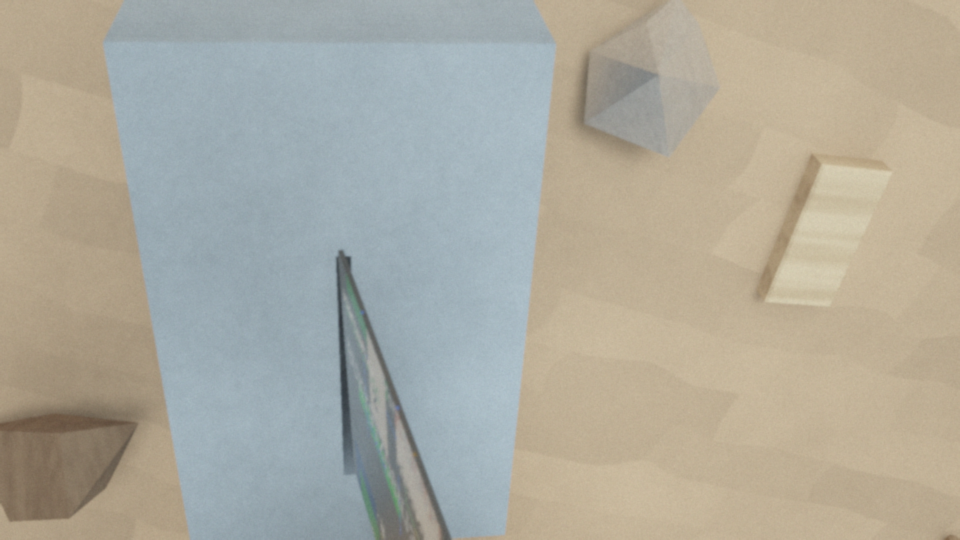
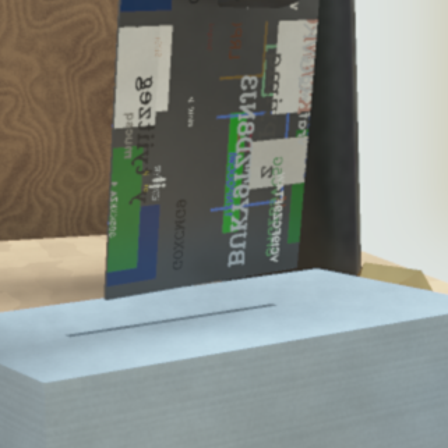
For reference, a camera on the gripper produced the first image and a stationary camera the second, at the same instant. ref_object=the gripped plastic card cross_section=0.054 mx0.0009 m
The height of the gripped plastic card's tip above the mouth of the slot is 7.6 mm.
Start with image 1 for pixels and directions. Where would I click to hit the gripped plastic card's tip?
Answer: [349, 369]

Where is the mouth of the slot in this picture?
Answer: [347, 374]

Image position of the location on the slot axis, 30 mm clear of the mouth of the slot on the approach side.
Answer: [350, 489]

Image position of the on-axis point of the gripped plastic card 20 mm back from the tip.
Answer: [374, 445]

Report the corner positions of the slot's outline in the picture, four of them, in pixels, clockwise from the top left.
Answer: [335, 256], [351, 255], [356, 474], [343, 475]

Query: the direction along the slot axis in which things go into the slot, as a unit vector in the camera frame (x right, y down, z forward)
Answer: [-0.13, -0.57, 0.81]

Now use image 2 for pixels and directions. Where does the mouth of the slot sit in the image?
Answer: [176, 319]

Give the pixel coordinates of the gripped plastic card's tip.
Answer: [204, 283]

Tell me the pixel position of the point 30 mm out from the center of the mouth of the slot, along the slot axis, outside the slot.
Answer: [172, 189]

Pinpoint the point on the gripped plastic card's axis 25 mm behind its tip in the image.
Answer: [211, 179]

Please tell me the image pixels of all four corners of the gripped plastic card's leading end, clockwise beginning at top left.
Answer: [108, 298], [290, 267], [292, 268], [111, 300]

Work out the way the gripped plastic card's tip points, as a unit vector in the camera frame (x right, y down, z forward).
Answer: [-0.06, 0.97, 0.22]

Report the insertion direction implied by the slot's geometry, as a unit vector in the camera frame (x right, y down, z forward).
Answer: [0.03, 1.00, 0.05]

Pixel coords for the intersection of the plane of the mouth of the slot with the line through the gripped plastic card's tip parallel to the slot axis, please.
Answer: [205, 315]

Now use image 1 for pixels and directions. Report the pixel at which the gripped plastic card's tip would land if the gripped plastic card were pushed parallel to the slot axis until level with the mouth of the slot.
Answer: [348, 343]

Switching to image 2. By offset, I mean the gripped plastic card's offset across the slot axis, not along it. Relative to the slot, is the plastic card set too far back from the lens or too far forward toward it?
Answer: Too far back from the lens, 3.8 mm.

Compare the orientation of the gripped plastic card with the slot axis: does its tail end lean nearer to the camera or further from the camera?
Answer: nearer

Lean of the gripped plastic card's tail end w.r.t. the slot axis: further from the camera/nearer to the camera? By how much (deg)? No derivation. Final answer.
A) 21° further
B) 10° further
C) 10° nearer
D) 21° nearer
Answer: C

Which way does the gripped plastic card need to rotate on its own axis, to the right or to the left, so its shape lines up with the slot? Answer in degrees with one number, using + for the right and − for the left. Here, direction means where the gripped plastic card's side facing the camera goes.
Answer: -2

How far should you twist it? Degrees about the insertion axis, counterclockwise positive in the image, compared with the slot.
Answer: -2

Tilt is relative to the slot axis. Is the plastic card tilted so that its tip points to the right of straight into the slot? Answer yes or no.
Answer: no

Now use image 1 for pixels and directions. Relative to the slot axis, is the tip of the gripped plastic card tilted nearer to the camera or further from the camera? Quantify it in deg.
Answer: 1° nearer

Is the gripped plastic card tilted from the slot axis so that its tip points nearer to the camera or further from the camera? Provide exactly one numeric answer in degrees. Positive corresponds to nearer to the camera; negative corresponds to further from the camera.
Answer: 1

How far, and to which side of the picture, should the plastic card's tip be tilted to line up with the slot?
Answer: 11° to the right

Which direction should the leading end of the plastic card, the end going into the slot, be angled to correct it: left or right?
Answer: right
